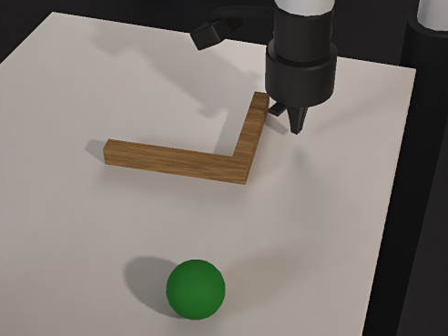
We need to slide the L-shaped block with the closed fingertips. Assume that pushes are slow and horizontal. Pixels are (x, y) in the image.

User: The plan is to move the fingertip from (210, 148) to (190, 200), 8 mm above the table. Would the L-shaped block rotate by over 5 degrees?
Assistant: No.
